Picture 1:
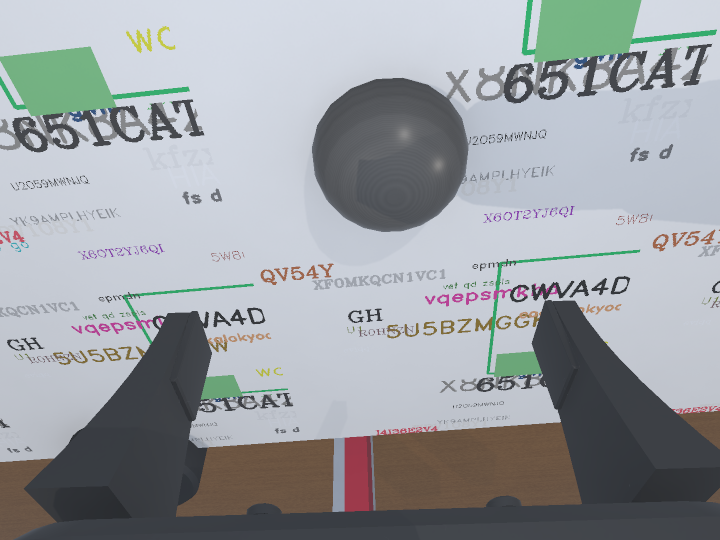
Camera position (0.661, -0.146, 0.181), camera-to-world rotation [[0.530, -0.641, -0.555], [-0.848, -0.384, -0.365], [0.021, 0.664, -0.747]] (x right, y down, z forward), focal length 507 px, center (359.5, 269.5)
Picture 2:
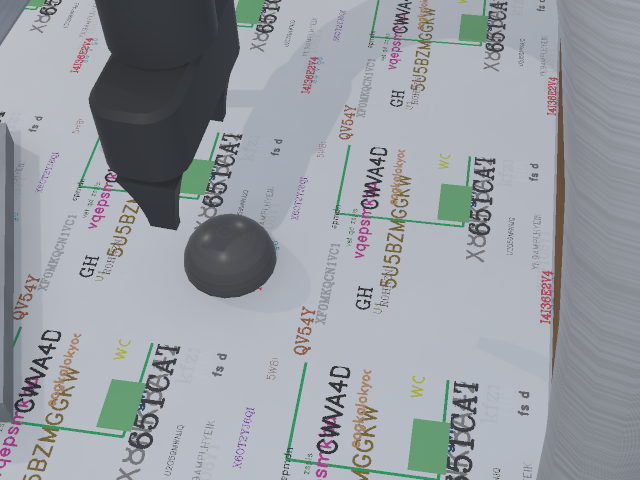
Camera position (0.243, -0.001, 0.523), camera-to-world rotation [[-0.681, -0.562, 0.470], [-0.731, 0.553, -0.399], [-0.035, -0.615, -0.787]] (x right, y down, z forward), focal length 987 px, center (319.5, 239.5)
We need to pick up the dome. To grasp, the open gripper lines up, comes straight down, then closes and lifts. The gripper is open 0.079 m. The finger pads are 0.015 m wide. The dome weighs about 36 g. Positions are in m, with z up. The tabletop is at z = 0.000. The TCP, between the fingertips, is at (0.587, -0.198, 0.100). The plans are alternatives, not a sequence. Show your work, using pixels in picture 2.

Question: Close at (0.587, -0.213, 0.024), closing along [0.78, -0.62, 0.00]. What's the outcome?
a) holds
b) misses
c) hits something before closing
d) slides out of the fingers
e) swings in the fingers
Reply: Open fingertips: (223, 189) and (225, 285)
Their height above the table: 0.024 m
Way in: clear.
The fingers overlap it by 0.007 m from their tips.
They meet a corner or a slope.
That's too steep for friction to hold.
Answer: d

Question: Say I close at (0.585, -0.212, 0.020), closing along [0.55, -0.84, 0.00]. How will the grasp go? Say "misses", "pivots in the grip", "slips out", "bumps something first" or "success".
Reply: Open fingertips: (207, 289) and (243, 195)
Their height above the table: 0.020 m
Way in: clear.
The fingers overlap it by 0.011 m from their tips.
They meet a corner or a slope.
That's too steep for friction to hold.
Answer: slips out
